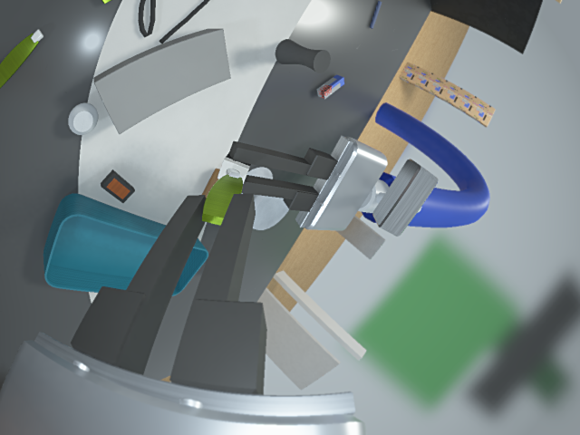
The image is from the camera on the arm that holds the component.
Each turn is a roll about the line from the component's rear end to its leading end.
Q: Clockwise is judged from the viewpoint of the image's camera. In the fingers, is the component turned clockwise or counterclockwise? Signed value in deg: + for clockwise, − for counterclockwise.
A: +16
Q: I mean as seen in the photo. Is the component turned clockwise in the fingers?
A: Yes
